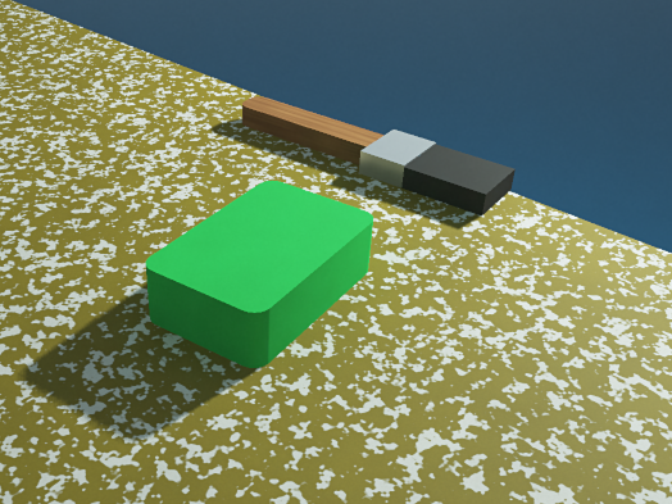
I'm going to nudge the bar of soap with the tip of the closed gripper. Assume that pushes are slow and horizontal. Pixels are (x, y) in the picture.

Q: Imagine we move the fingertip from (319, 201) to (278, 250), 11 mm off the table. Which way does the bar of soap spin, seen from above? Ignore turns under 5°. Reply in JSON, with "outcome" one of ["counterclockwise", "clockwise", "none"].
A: {"outcome": "none"}
